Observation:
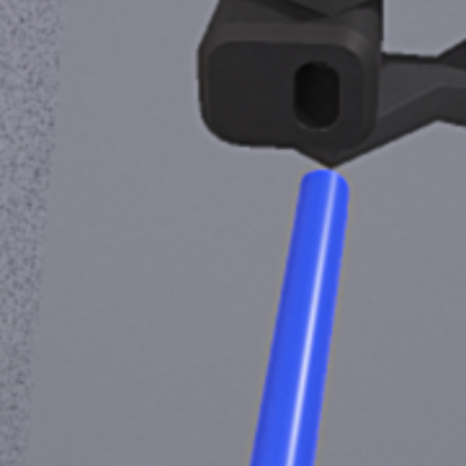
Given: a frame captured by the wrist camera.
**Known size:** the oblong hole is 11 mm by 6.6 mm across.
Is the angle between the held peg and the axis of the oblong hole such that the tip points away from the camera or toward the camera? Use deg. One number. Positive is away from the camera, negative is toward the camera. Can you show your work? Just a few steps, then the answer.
Tip at (324, 195)
30 mm back along its center line: (291, 408)
If it were straight, that would be at (300, 359)
The difference has a component of 57.1 px away from the camera
At about 7.11 px/mm, that's 57.1 / 7.11 = 8.0 mm
Its tail end leans asin(8.0 / 30) = 15° that way, so its tip points toward the camera
=> -15
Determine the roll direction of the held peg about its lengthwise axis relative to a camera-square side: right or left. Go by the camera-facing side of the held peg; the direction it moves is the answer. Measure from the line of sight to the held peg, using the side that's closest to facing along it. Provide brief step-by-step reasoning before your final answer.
Across its tip, its midline runs from (304, 193) to (344, 197)
Square to the camera, that would run from (304, 191) to (344, 198)
So it's rolled about 6° left
=> left
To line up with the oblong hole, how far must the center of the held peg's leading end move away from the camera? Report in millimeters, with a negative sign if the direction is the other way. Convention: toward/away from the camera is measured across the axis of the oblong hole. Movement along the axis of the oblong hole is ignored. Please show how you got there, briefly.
Tip at (324, 195), oblong hole at (316, 96)
Gap along the axis ≈ 18.9 mm
Pushed straight in, it lands at (335, 120)
Its miss has a component of 20.5 px away from the camera
Scale that way ≈ 6.11 px/mm
Offset = 20.5 / 6.11 = 3.4 mm
=> -3.4
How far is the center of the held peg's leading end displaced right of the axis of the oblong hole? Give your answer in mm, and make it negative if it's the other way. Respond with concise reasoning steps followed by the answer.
Tip at (324, 195), oblong hole at (316, 96)
Gap along the axis ≈ 18.9 mm
Pushed straight in, it lands at (335, 120)
Its miss has a component of 22.9 px right
Scale that way ≈ 7.07 px/mm
Offset = 22.9 / 7.07 = 3.2 mm
=> 3.2
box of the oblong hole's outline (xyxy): [293, 62, 340, 130]
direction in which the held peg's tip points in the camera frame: [0.18, -0.68, 0.71]
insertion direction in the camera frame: [0.16, -0.46, 0.87]
